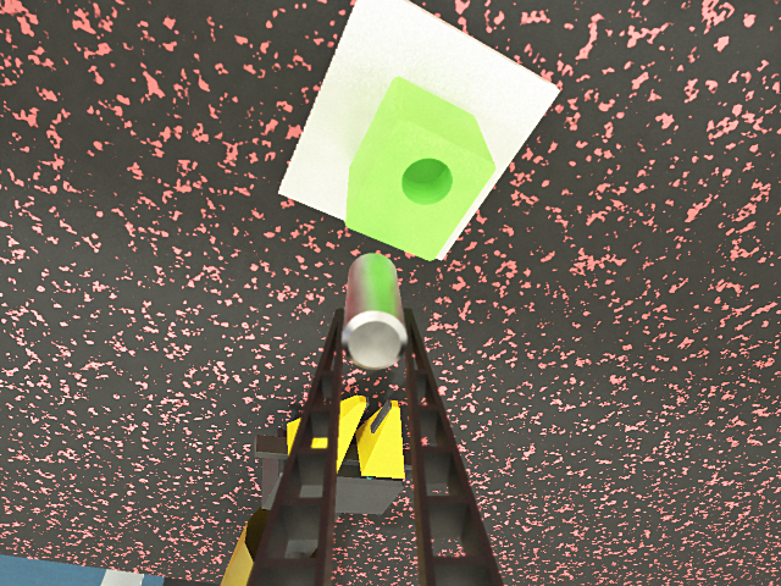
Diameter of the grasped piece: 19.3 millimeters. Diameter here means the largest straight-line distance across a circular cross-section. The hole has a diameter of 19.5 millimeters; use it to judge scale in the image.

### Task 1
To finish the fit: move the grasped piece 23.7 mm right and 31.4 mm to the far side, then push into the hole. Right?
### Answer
No. That move goes the wrong way. Tilt the grasped piece's back end 2 degrees left and 17 degrees to the far side, pivoting on its tip. Shift the grasped piece 23.7 mm right and 31.4 mm to the near side. Then slide it straight in.
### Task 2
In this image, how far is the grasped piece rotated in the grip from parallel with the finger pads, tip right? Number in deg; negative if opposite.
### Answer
-1
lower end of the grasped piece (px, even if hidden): (372, 274)
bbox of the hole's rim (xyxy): [401, 158, 452, 204]
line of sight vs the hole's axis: 28 degrees
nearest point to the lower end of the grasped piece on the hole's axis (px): (430, 200)
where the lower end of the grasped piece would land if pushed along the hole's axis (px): (372, 254)
